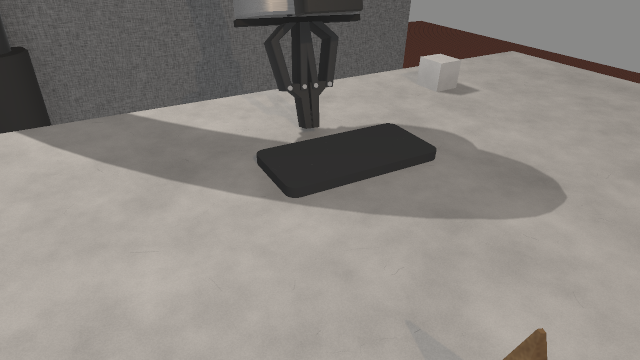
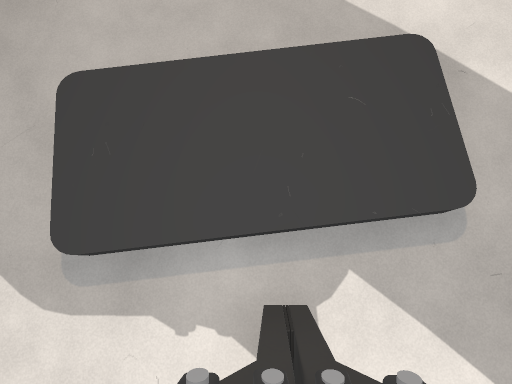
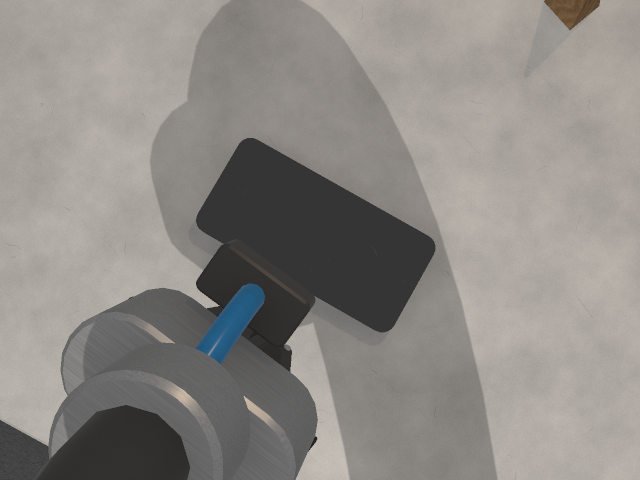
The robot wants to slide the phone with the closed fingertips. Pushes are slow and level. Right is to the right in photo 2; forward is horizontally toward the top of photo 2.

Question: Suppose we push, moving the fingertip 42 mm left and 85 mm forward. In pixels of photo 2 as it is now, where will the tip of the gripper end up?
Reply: (177, 110)

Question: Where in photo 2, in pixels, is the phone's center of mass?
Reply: (255, 139)

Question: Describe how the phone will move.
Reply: It slides, and turns clockwise by about 40° (seen from above).

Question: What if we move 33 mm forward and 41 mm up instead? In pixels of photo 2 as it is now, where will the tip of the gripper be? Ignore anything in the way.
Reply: (296, 225)

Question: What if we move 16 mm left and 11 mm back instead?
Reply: (238, 371)

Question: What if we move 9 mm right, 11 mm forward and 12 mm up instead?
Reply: (316, 308)

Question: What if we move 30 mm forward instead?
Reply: (283, 247)
